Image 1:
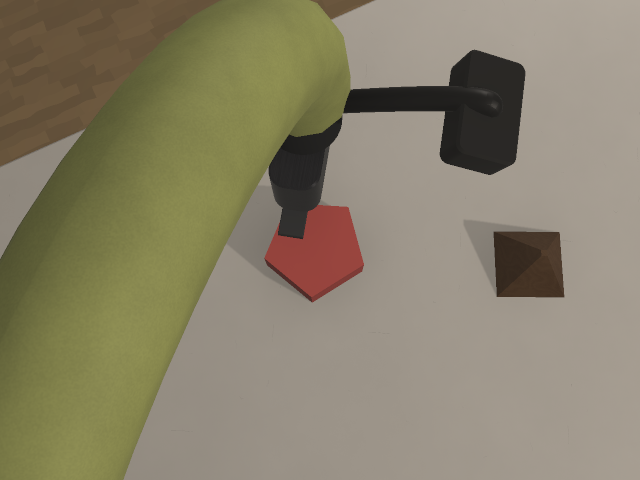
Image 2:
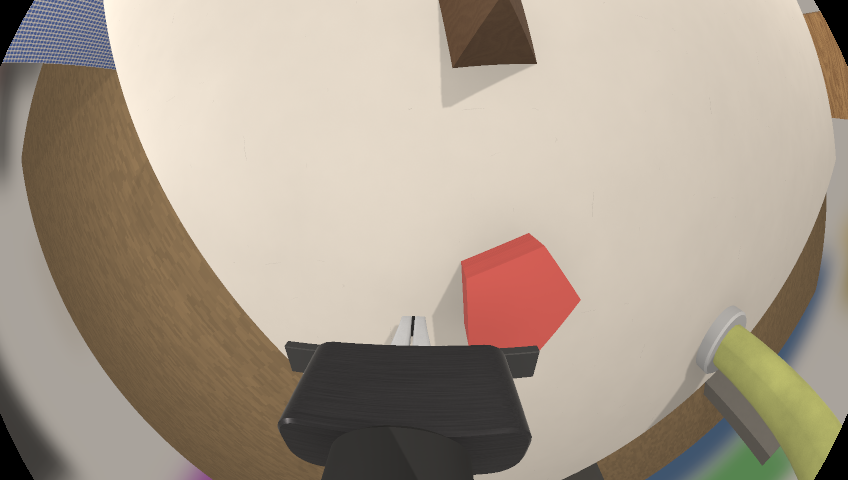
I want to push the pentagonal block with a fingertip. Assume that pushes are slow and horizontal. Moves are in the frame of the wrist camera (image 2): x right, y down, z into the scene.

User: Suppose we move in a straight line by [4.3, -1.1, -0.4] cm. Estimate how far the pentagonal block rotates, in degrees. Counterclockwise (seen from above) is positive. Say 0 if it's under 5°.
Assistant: 0

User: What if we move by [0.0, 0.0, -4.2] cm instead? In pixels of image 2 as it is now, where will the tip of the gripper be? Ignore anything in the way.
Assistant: [410, 341]

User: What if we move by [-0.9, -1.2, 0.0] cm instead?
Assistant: [399, 301]
